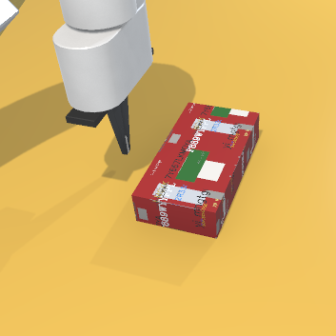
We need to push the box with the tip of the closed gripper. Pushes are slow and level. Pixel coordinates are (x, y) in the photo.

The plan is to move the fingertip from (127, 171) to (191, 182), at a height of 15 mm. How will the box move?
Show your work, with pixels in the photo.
In the photo, it goes mostly right.
The center of mass is at (201, 163).
The push's line passes below the center of mass.
Pushing right, below the center of mass, turns it counterclockwise.
Answer: It slides, and turns counterclockwise by about 25° (seen from above).
